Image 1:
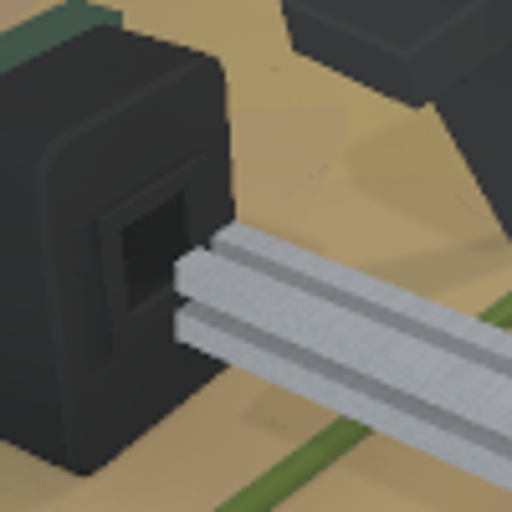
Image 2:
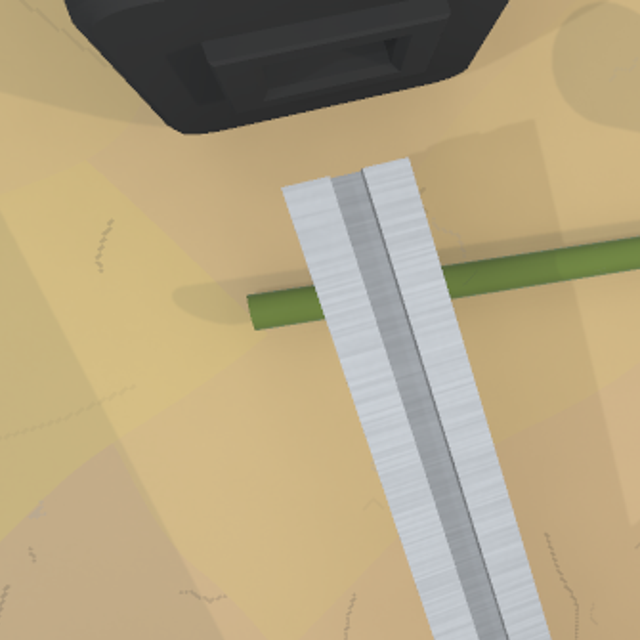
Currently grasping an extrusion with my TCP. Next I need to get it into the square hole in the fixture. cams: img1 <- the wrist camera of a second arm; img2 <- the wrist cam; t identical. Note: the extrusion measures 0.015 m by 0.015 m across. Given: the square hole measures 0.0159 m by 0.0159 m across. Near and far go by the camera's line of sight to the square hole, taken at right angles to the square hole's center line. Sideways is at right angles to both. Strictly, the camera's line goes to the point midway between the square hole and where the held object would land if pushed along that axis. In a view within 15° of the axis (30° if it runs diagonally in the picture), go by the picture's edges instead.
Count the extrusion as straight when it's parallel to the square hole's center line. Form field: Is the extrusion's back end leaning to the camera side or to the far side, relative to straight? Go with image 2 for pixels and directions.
The back end leans 3° to the far side.
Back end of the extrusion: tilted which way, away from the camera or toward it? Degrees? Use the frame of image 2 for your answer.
Away from the camera, 3°
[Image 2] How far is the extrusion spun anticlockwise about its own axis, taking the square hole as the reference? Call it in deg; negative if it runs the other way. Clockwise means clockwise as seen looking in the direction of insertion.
0
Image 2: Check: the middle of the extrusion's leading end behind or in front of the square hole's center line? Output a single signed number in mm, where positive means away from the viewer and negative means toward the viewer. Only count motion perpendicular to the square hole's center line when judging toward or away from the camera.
-0.3
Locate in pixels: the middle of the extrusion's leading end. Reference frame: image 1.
x=206, y=279
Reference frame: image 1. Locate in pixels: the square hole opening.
x=162, y=251
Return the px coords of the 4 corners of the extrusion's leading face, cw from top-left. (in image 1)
x=175, y=262, x=234, y=221, x=235, y=296, x=177, y=339
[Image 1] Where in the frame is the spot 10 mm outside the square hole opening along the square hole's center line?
x=207, y=268
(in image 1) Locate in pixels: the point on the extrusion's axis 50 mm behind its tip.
x=462, y=389
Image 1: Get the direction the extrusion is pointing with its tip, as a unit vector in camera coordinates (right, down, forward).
[-0.85, -0.25, 0.47]
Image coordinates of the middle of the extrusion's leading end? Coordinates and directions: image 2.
x=343, y=177
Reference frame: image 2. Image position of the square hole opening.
x=333, y=69
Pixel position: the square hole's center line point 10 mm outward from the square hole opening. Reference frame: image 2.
x=360, y=153
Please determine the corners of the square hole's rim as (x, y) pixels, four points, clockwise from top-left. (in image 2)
x=263, y=68, x=402, y=38, x=393, y=71, x=271, y=97
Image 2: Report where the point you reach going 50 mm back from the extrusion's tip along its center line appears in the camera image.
x=458, y=540
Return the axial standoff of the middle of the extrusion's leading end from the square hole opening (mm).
12.2 mm
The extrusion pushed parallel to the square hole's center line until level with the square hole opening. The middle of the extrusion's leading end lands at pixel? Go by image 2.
x=310, y=74
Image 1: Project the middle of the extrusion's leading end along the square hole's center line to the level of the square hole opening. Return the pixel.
x=150, y=258
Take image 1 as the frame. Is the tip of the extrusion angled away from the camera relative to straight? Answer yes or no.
no
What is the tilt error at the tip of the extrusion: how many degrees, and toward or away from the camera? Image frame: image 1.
2° toward the camera
